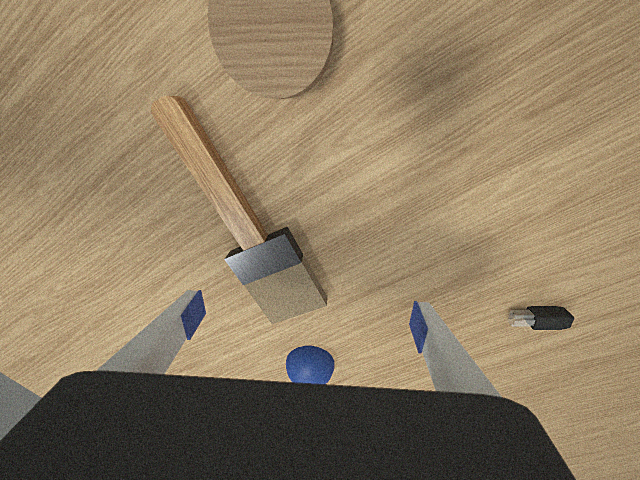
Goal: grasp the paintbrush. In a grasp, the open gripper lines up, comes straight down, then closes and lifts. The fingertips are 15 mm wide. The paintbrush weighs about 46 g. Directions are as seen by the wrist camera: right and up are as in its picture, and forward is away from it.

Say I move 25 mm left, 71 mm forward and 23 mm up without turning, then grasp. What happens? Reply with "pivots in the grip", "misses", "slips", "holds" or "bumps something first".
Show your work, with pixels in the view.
Open fingertips: [210, 249] and [346, 256]
Their height above the table: 7 mm
Way in: clear.
The fingers overlap it by 6 mm from their tips.
Width at the pads: 60 mm
Once gripped, the pads press on it about 15° from head-on.
Weight: about 46 g
Center of mass: [257, 245], 8 mm horizontally from the middle of where it's gripped
The pads can hold that.
Answer: holds

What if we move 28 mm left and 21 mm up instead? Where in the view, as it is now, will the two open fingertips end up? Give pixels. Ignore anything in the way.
[148, 258] and [354, 268]

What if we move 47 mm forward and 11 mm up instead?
[233, 269] and [387, 277]
